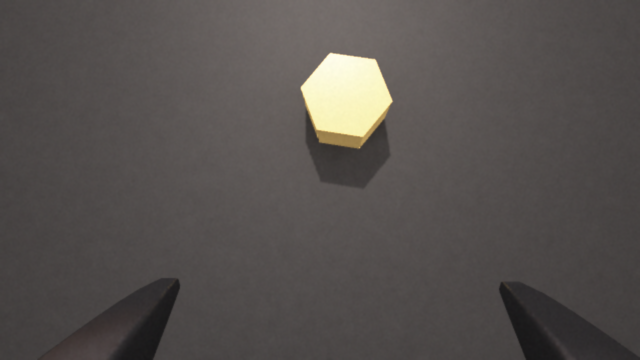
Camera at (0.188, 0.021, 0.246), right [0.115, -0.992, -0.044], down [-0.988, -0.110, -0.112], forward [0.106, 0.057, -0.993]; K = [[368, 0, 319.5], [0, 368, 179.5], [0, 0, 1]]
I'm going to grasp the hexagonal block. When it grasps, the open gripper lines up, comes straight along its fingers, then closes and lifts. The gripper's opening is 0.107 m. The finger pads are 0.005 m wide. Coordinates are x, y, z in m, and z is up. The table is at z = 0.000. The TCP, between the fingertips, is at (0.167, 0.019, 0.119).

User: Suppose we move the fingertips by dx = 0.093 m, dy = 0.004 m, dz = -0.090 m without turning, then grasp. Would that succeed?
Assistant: Yes
